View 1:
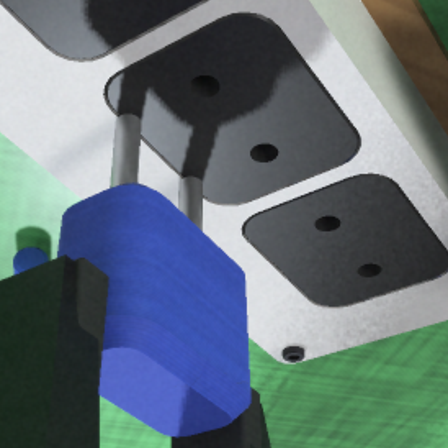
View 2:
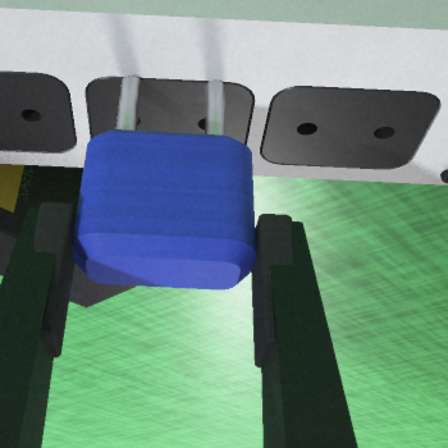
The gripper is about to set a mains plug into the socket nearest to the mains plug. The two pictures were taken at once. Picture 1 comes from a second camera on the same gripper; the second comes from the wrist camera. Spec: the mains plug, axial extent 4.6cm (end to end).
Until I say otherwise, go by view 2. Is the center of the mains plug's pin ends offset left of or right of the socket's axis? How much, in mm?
0.5 mm right

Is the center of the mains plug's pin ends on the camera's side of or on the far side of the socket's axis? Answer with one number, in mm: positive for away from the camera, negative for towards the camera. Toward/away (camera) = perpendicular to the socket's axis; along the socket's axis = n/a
-15.0

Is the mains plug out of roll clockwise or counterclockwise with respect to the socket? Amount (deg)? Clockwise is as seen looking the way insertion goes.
1° clockwise
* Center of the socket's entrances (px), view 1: x=235, y=121
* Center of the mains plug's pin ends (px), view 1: x=160, y=152
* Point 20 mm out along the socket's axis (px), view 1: x=238, y=216
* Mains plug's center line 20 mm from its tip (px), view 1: x=157, y=245
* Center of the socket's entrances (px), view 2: x=169, y=122
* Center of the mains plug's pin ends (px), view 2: x=173, y=82
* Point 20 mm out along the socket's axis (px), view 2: x=165, y=192
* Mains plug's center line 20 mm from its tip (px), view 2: x=169, y=155
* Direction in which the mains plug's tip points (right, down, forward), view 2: [0.03, -0.78, 0.63]
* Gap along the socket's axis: 0.2 mm
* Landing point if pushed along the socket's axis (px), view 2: x=173, y=82
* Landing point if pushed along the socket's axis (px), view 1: x=160, y=152
